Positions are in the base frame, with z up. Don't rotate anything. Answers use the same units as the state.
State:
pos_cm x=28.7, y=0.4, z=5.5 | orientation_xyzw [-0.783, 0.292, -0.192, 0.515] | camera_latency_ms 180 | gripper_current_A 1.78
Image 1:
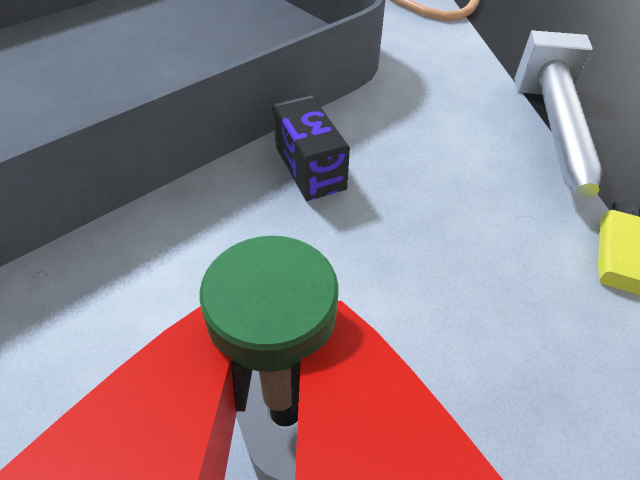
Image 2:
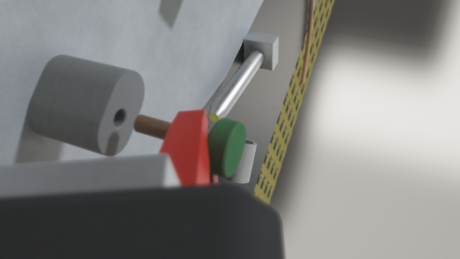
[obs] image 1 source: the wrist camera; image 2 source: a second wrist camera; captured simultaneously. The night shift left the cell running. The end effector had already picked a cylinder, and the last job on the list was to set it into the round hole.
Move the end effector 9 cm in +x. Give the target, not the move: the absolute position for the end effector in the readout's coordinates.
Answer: x=37.7, y=0.4, z=5.5

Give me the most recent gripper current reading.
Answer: 1.78 A
